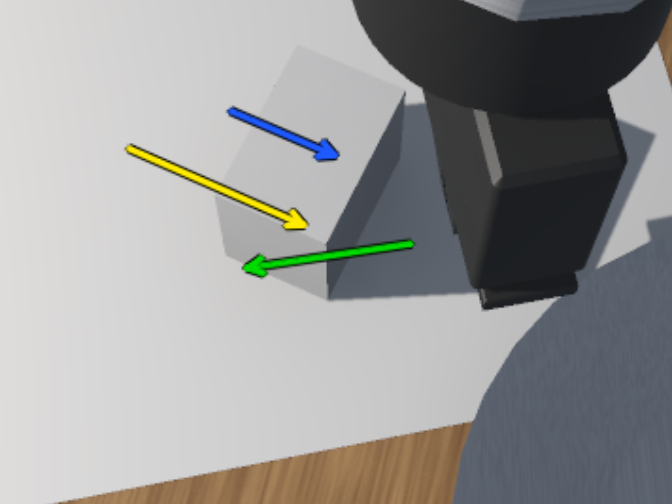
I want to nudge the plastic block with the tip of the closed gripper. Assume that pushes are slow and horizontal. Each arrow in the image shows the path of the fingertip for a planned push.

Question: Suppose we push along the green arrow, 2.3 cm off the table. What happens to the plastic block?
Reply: It slides, and turns clockwise by about 40° (seen from above).
